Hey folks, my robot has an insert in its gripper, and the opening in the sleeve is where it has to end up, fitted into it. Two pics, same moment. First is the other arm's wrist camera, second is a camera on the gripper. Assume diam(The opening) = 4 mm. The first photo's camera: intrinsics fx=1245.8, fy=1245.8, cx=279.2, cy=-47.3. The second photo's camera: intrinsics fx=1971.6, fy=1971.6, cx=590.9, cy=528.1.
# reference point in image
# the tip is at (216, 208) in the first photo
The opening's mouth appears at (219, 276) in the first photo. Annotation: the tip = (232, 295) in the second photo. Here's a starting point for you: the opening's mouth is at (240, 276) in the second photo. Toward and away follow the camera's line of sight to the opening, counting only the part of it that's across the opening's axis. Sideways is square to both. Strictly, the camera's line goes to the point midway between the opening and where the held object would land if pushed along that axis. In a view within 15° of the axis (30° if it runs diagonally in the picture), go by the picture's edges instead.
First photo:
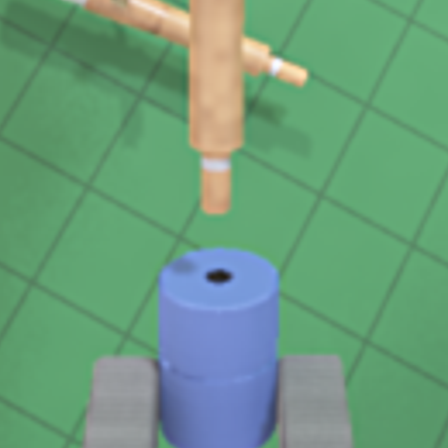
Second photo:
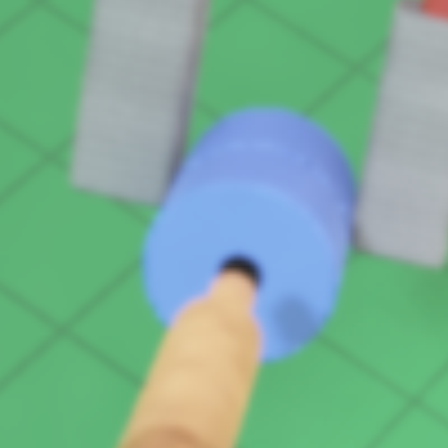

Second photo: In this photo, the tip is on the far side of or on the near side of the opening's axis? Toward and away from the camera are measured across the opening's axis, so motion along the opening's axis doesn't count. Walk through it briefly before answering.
The second photo: tip at (232, 295), opening at (240, 276)
The first photo: tip at (216, 208), opening at (219, 276)
Let g be the gap along the axis, d the offset away from the second photo's camera, and s the offset to the right in the second photo
s ≈ 0.0 mm
In the second photo it looks 1.7 mm out along the axis: 0.37 g + 0.93 d = 1.7
In the first photo it looks 8.9 mm out along the axis: 0.87 g + 0.48 d + 0.08 s = 8.9
Solving: g = 11.8 mm, d = -2.9 mm
Final answer: near side
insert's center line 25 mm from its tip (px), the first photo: (216, 31)
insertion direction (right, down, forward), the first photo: [-0.02, 0.97, 0.25]
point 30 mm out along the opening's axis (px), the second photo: (188, 416)
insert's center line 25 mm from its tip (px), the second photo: (186, 421)
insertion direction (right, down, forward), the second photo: [-0.03, -0.46, 0.89]
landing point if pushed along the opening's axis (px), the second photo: (250, 246)
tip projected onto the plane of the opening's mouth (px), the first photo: (215, 286)
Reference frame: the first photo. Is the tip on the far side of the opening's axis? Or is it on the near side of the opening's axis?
near side
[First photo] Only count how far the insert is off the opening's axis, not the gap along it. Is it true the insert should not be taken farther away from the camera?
No
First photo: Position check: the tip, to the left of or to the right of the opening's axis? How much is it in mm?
left, 0.4 mm
